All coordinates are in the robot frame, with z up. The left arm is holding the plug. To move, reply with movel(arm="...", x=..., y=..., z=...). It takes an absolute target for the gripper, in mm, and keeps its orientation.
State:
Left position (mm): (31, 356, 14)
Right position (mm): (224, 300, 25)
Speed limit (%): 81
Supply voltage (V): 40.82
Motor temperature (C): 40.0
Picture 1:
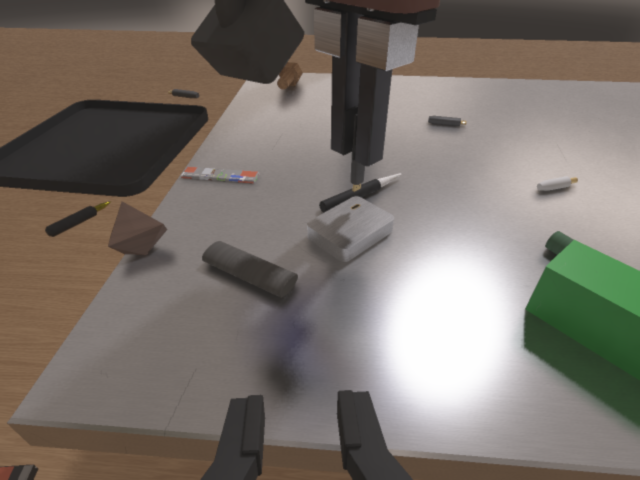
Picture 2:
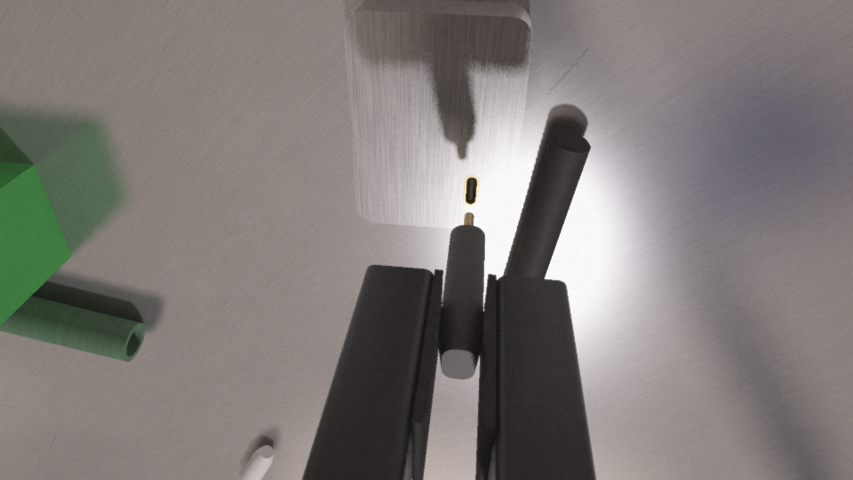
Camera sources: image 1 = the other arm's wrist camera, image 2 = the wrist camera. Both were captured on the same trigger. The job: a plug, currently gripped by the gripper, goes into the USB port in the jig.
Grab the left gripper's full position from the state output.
(31, 356, 14)
